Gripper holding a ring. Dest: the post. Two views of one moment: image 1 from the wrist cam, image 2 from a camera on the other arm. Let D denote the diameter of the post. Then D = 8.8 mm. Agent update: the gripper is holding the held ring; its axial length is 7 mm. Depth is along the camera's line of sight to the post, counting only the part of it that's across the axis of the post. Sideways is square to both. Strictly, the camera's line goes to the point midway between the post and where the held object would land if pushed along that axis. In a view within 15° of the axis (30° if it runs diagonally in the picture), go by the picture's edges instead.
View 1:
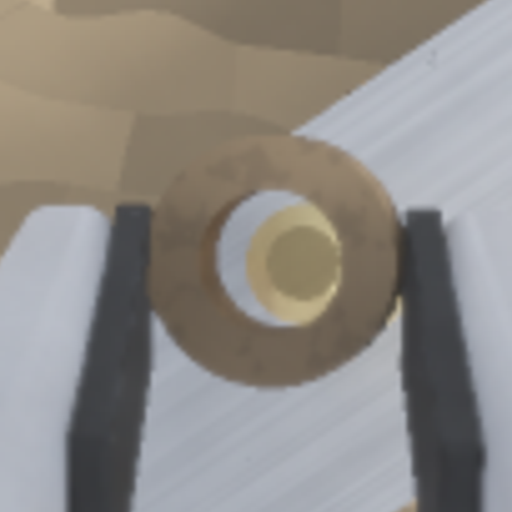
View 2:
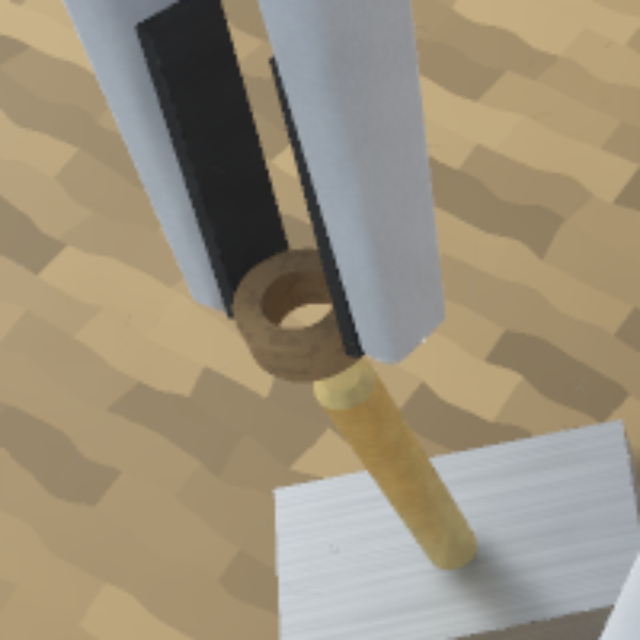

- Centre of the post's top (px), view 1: (303, 263)
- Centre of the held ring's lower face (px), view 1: (285, 257)
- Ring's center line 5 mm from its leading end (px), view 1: (274, 260)
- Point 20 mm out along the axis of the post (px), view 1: (273, 250)
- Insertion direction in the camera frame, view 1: [0.10, 0.01, 0.99]
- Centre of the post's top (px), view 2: (341, 376)
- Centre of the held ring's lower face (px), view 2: (312, 331)
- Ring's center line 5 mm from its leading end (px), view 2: (302, 309)
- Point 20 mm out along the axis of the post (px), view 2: (289, 296)
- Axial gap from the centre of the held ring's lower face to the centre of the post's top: 11.6 mm
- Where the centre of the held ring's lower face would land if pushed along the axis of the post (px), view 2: (341, 376)
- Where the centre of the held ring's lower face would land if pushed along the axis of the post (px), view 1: (302, 264)

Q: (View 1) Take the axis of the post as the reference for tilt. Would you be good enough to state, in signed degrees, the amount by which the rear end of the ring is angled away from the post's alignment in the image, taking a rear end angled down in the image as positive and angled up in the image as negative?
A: +5°
